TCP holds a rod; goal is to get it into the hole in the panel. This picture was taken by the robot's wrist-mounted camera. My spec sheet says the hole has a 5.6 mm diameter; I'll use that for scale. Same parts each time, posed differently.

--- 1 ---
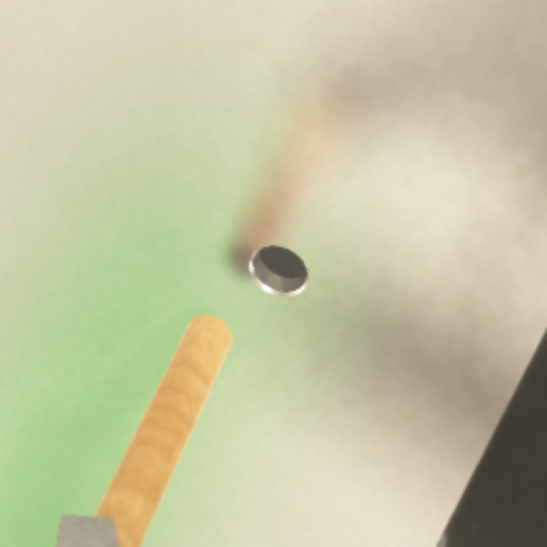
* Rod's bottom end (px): (210, 333)
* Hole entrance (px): (278, 271)
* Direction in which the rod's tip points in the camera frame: [0.37, -0.45, 0.81]

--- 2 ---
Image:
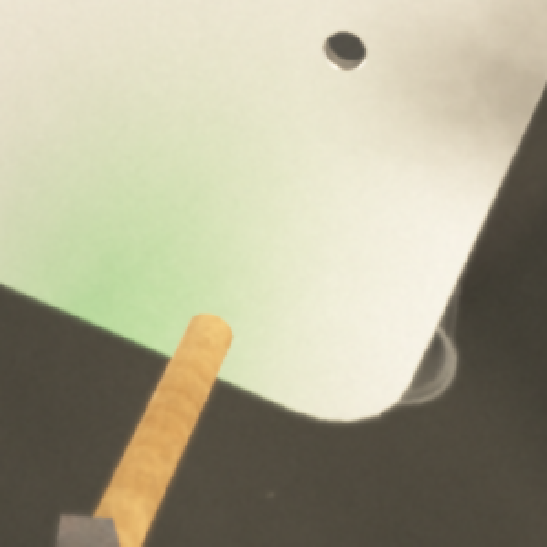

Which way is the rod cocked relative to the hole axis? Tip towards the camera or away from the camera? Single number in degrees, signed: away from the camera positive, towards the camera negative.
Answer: 0
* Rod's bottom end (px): (210, 332)
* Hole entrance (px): (344, 51)
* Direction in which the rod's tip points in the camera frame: [0.37, -0.46, 0.81]

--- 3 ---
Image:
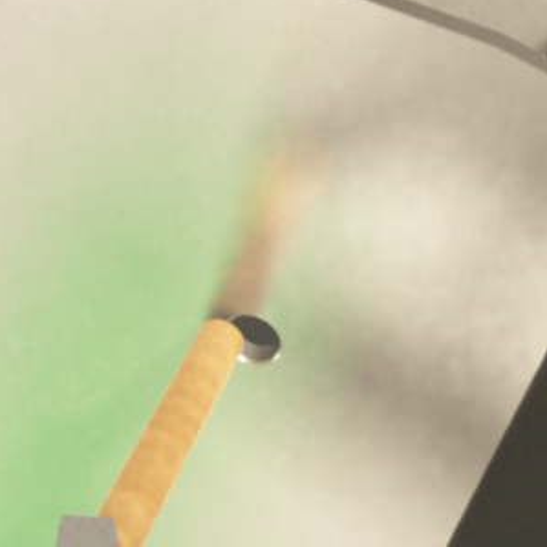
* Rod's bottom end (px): (222, 338)
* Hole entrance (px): (251, 340)
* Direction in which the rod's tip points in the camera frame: [0.41, -0.44, 0.80]

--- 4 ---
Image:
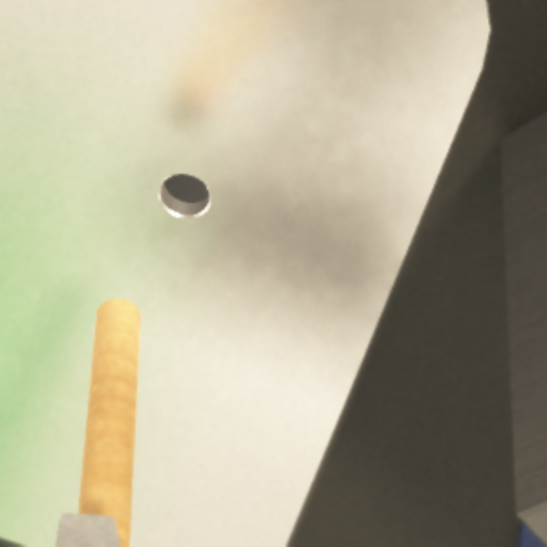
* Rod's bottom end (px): (118, 316)
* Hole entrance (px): (184, 196)
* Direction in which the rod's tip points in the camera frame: [0.07, -0.49, 0.87]

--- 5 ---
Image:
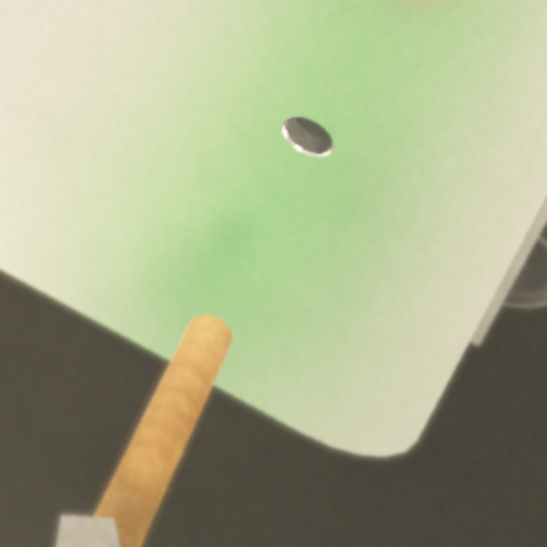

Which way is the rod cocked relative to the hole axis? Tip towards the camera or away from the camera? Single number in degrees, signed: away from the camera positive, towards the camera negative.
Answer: 19
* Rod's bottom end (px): (210, 333)
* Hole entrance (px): (307, 136)
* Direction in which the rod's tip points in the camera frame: [0.37, -0.45, 0.81]
